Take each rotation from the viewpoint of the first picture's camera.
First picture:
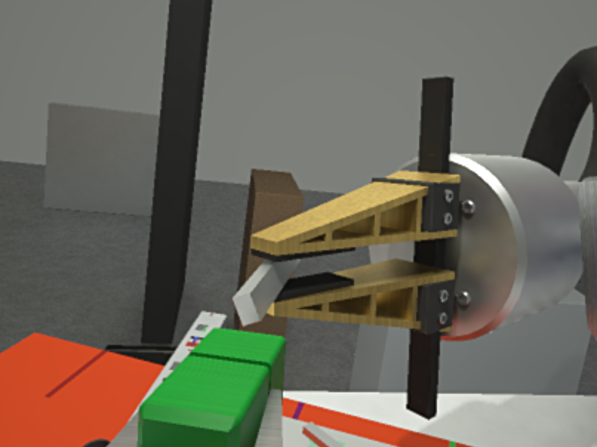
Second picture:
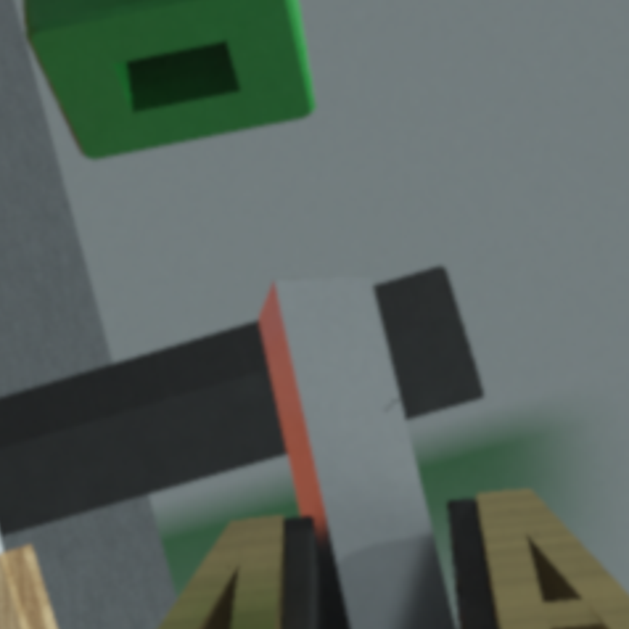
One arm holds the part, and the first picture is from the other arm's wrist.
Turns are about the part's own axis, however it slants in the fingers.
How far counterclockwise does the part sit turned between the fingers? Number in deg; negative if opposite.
+21
